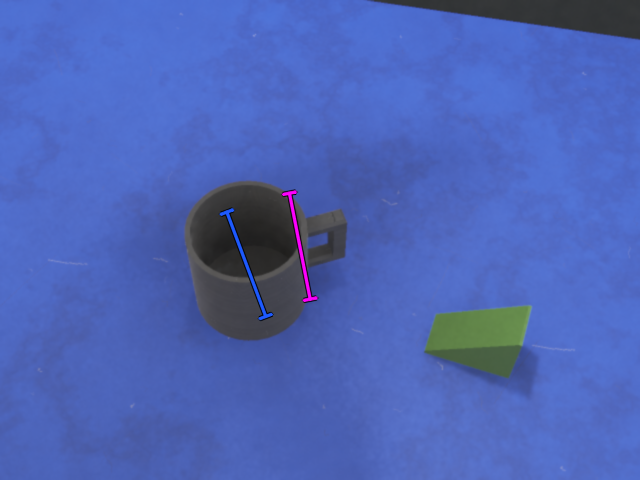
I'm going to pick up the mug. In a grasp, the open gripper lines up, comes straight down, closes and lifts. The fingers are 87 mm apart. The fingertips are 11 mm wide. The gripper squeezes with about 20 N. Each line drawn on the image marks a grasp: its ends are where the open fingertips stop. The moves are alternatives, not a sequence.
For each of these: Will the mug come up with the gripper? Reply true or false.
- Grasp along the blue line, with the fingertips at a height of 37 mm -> true
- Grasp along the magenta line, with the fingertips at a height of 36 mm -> true
